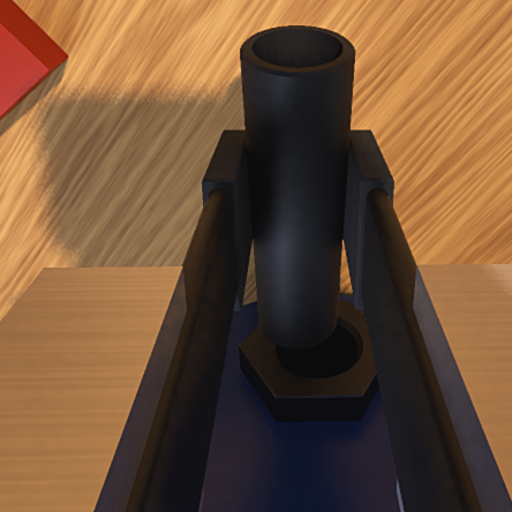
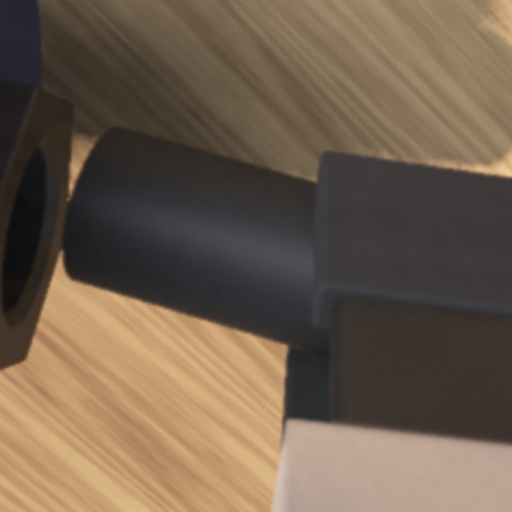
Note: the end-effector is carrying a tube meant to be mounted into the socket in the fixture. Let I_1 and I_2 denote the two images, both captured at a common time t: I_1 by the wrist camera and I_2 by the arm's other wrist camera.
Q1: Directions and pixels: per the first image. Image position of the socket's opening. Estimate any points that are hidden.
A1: (316, 343)
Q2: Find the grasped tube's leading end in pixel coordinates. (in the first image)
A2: (298, 315)
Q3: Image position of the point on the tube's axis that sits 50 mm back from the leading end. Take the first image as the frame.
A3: (297, 151)
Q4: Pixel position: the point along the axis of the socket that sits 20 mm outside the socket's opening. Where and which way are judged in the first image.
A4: (317, 280)
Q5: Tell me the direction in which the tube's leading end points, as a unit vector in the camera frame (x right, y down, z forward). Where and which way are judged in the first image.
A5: [-0.02, 0.77, 0.63]
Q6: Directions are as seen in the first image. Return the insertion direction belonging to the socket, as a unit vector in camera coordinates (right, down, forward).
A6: [-0.01, 0.88, 0.48]
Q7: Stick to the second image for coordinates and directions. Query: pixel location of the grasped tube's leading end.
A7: (99, 204)
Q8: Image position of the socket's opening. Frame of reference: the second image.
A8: (32, 232)
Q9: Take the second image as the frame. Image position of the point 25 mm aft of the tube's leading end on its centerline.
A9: (289, 259)
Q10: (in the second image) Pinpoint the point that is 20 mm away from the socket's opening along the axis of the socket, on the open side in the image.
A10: (191, 261)
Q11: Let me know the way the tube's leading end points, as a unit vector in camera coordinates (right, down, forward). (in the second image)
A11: [-0.95, -0.27, 0.14]
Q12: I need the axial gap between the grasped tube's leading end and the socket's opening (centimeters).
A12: 0.76 cm
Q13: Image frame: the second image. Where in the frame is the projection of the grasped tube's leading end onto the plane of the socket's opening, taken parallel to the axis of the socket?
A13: (38, 193)
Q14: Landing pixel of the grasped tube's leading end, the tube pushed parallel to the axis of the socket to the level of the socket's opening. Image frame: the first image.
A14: (298, 338)
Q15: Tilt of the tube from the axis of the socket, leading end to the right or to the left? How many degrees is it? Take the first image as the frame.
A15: Left, 1°
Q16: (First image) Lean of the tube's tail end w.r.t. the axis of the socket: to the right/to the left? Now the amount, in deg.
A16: Right, 1°
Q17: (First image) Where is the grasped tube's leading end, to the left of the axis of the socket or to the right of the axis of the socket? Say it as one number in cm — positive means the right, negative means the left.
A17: -0.47
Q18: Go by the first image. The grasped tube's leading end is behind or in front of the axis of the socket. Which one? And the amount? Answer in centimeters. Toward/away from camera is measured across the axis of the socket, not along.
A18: Behind, 0.17 cm
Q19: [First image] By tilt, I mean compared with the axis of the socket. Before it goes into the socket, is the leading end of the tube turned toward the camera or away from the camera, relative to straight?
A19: away
